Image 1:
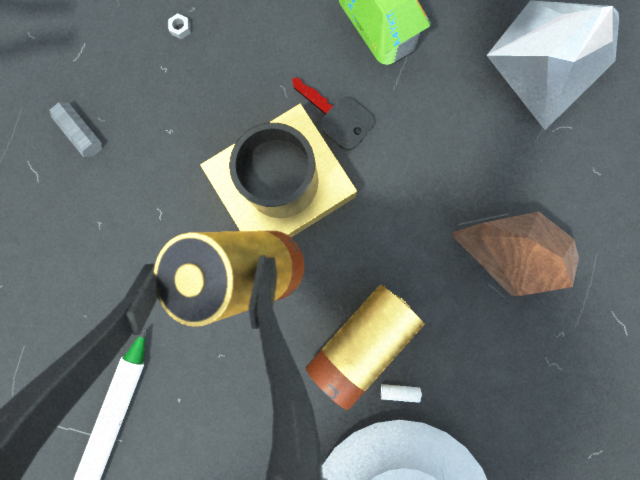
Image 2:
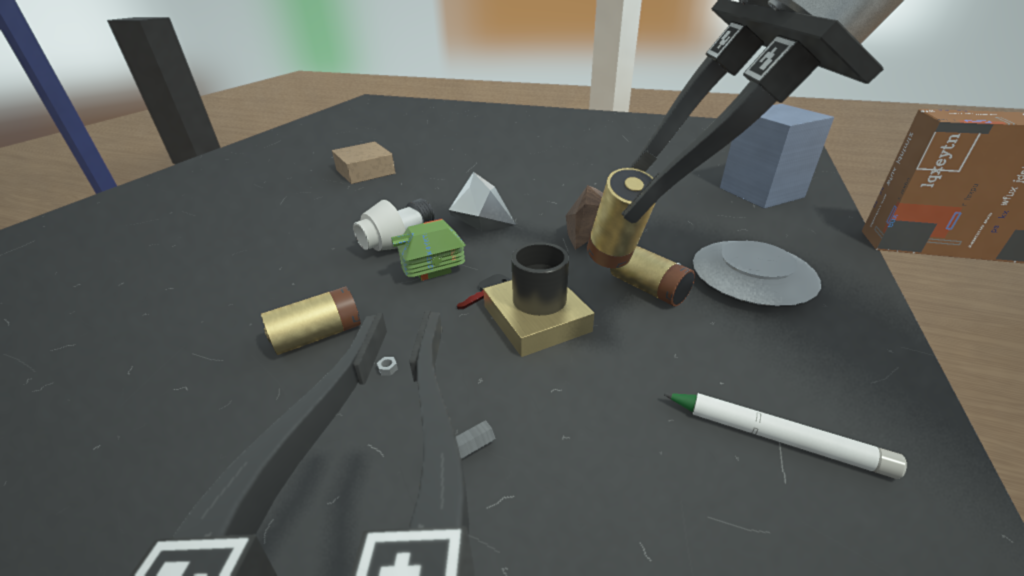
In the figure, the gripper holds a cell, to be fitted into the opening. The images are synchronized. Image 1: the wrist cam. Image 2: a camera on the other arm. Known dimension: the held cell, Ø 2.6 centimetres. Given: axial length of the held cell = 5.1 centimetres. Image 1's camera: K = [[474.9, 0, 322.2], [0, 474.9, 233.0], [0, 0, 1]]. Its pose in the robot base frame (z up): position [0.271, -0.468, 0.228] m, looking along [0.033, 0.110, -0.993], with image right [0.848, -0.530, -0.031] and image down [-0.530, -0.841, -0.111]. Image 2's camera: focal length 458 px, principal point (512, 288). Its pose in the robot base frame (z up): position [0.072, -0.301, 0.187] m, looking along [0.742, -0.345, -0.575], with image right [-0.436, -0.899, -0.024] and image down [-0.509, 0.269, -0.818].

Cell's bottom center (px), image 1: (272, 264)
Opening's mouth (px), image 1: (271, 164)
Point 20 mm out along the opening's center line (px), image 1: (264, 149)
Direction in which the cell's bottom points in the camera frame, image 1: [0.35, -0.02, 0.94]
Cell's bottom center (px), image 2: (609, 251)
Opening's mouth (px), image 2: (540, 256)
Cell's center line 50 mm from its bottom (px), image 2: (633, 185)
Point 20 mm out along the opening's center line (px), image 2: (540, 226)
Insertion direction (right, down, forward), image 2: [0.02, 0.82, 0.57]
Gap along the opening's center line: 4.4 mm
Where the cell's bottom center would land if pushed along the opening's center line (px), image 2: (608, 257)
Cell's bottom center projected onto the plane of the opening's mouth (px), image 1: (274, 265)

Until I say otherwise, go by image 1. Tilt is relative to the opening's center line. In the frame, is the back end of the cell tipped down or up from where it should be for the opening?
down

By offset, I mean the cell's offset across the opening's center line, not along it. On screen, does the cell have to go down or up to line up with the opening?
Up
